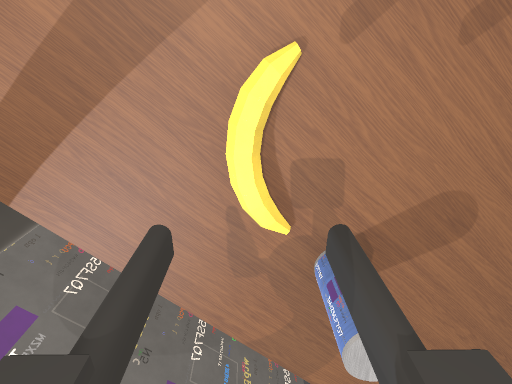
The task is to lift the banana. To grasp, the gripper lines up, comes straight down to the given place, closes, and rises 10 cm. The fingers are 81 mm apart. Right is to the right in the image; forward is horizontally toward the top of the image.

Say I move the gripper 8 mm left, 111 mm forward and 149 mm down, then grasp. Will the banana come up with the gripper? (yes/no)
no

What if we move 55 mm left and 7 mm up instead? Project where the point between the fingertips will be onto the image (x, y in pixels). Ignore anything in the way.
(141, 251)

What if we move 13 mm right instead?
(274, 241)

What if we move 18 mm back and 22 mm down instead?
(250, 246)

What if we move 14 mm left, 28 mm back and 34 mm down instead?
(230, 248)
